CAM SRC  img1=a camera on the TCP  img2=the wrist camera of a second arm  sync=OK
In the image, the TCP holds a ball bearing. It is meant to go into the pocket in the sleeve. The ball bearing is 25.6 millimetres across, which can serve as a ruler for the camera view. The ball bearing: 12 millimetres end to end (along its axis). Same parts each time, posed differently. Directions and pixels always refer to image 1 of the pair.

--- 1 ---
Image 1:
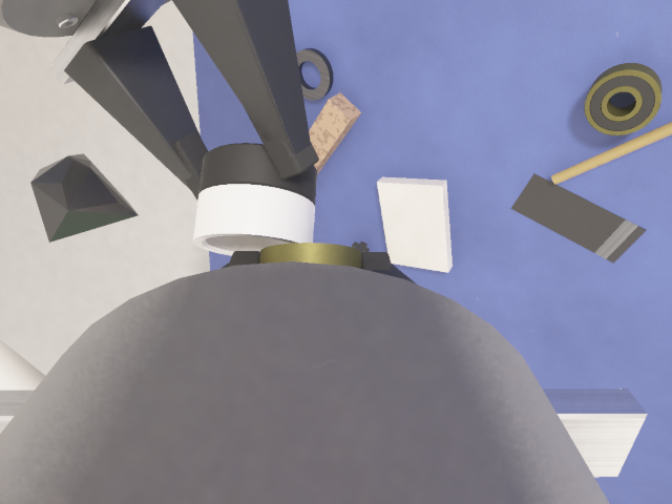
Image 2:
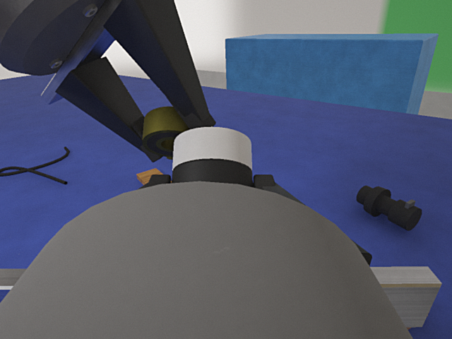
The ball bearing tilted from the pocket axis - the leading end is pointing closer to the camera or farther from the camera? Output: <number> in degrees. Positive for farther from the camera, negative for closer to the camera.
0
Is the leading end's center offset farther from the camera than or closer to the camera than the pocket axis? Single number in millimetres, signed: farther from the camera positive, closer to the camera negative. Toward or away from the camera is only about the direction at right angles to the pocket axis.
-11
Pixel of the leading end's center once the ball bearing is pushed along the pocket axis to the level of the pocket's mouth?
(311, 243)

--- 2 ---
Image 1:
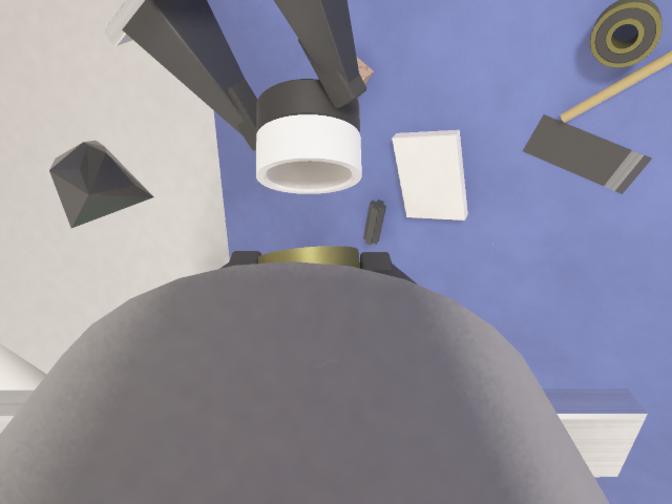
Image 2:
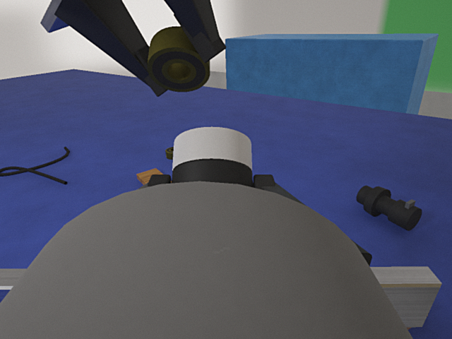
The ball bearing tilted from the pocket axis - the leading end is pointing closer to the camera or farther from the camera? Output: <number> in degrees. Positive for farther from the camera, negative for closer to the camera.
-2
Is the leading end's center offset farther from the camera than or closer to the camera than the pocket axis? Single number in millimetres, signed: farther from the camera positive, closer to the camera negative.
-19
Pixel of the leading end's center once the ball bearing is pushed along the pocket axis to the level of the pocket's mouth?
(307, 153)

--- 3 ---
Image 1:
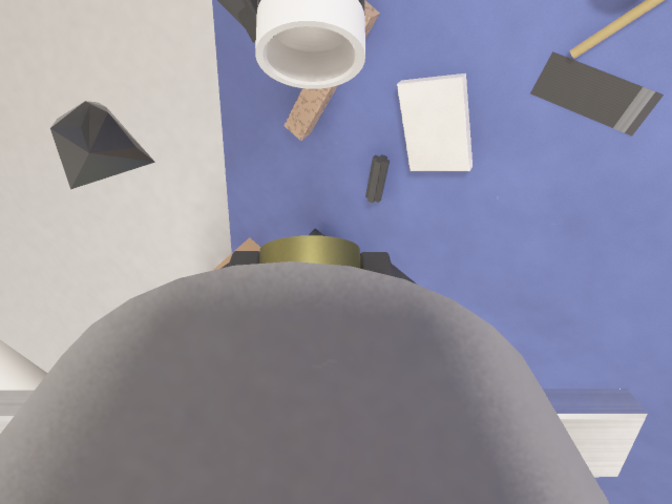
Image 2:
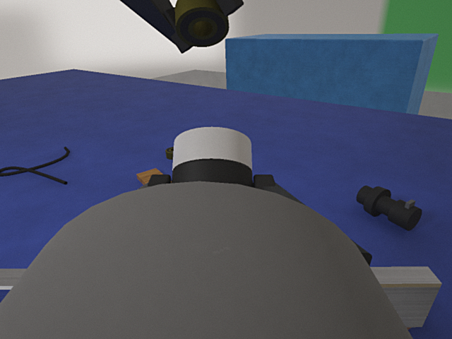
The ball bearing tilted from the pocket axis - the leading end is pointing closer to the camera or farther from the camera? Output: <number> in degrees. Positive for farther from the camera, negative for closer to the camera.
6
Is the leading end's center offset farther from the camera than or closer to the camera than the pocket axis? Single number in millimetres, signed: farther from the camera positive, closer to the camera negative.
-7
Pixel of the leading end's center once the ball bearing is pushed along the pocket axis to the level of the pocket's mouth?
(312, 44)
